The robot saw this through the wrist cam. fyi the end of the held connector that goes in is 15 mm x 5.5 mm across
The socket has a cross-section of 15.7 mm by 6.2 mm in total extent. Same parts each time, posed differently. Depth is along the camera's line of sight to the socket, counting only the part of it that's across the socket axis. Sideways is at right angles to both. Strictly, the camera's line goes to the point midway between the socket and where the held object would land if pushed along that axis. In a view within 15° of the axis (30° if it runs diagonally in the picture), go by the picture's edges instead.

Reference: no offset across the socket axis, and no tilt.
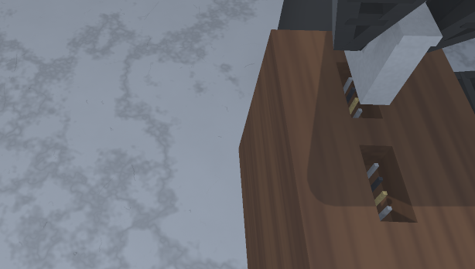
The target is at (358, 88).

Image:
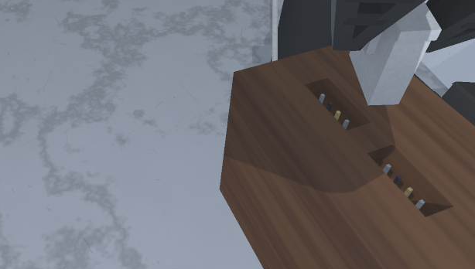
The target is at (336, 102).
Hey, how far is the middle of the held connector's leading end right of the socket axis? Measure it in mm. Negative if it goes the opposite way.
5
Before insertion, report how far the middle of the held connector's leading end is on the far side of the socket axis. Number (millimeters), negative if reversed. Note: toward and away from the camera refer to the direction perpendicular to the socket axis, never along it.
0

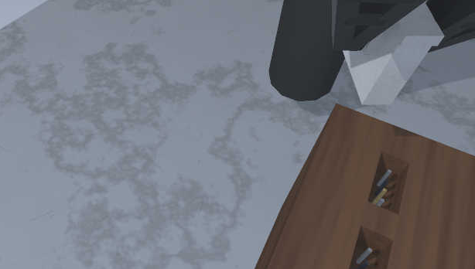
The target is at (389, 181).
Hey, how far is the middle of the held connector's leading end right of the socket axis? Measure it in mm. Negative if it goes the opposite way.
-15
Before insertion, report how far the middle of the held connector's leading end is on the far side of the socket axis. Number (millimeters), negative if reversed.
4

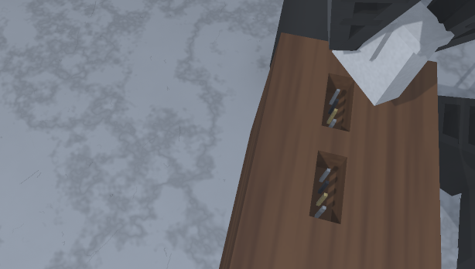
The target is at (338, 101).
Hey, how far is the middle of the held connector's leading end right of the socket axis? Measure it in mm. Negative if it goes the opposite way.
1
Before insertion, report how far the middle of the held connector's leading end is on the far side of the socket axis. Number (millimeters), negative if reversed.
-2

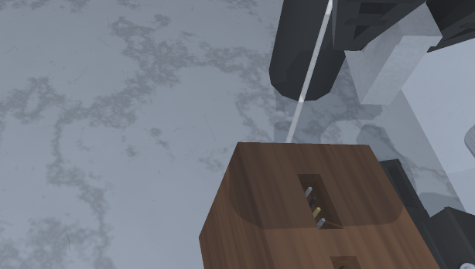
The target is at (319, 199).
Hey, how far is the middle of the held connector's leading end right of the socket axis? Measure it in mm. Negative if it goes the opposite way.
-7
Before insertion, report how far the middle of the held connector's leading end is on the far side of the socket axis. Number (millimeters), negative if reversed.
8

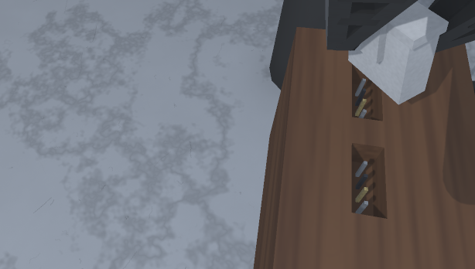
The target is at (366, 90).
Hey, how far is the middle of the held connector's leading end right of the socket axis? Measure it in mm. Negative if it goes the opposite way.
2
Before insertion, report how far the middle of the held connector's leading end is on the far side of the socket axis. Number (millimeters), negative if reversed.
-2

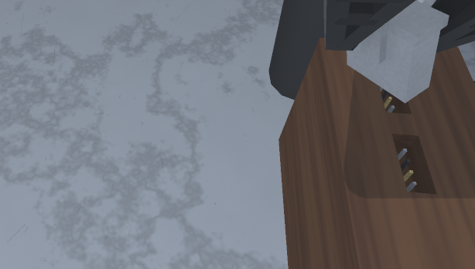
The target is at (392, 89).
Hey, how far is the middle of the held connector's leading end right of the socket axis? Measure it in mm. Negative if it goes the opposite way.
-3
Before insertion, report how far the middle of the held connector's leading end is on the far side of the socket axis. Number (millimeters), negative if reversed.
-19
